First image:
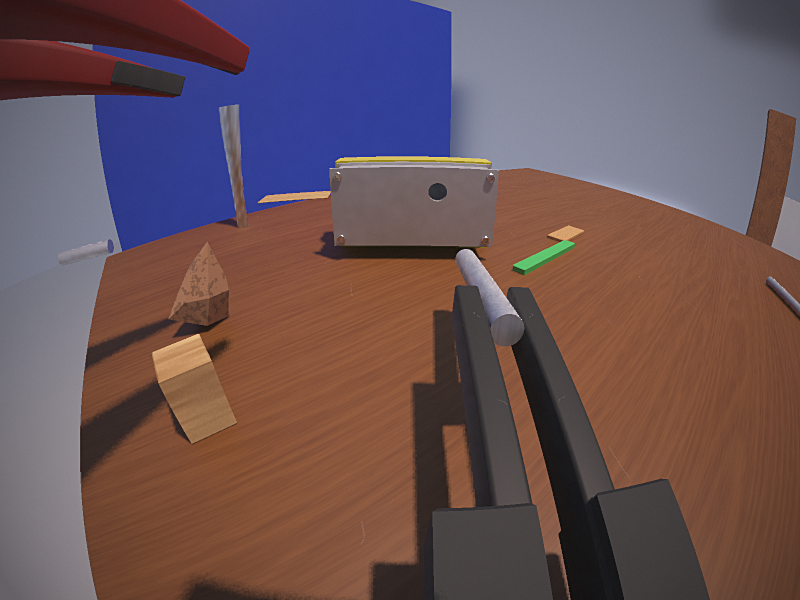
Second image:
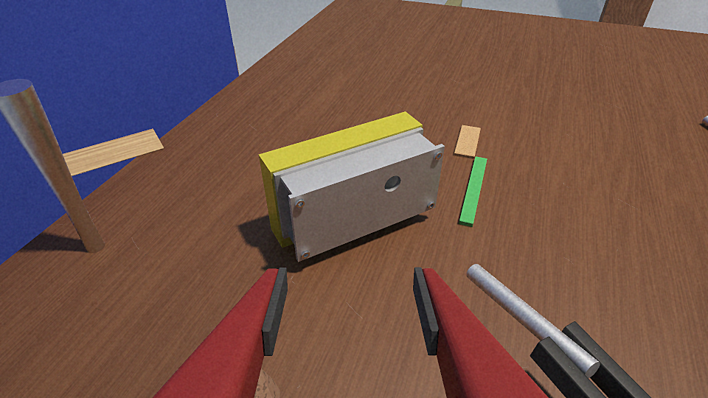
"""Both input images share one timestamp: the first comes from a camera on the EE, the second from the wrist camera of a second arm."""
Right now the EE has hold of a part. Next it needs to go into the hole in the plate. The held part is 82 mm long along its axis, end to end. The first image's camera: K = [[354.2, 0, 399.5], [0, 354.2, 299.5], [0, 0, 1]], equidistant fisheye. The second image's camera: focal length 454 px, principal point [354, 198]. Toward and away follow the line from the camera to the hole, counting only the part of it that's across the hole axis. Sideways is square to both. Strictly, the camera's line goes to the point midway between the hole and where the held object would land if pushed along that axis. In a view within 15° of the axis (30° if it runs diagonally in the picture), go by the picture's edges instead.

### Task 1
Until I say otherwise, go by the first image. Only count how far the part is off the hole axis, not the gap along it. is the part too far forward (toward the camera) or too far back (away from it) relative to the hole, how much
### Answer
too far back, 19.1 mm

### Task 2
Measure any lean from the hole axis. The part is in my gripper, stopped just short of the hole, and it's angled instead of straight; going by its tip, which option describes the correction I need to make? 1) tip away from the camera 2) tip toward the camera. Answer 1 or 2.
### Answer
2

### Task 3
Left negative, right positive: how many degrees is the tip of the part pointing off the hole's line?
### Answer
-3°

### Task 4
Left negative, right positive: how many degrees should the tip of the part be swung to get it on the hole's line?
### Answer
3°

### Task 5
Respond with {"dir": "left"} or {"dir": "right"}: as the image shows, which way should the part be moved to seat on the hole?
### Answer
{"dir": "left"}
